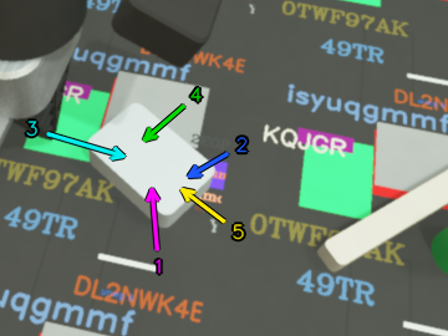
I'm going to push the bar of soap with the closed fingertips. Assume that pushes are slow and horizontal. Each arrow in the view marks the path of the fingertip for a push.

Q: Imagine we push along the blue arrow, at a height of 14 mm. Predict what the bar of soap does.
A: It slides, and turns clockwise by about 20° (seen from above).
